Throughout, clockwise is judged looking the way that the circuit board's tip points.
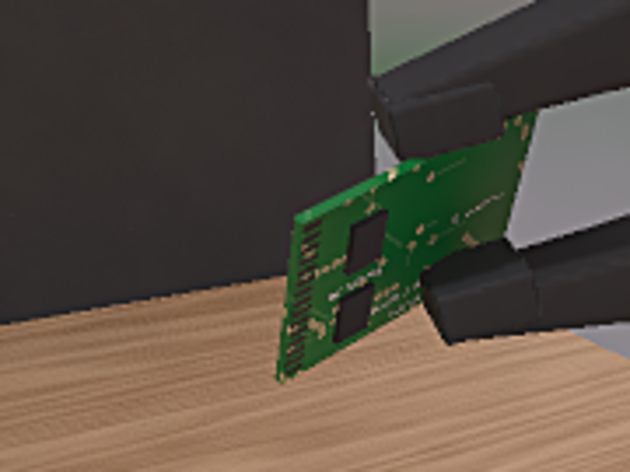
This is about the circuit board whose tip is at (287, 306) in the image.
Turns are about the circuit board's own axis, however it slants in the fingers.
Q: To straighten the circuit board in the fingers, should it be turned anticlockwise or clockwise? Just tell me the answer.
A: Clockwise
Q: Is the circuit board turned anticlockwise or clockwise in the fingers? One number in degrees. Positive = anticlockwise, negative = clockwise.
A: 29
